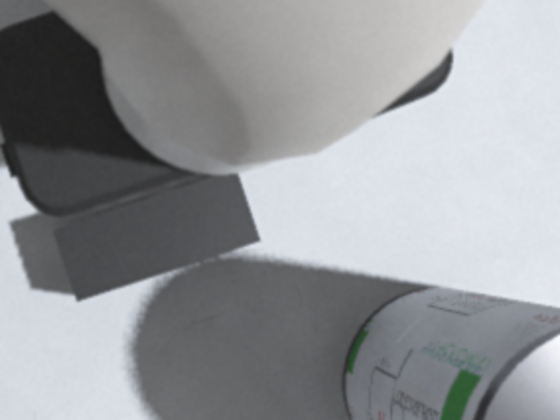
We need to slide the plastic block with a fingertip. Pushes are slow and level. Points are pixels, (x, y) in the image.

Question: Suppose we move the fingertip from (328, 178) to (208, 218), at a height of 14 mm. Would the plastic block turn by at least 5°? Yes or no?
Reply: No
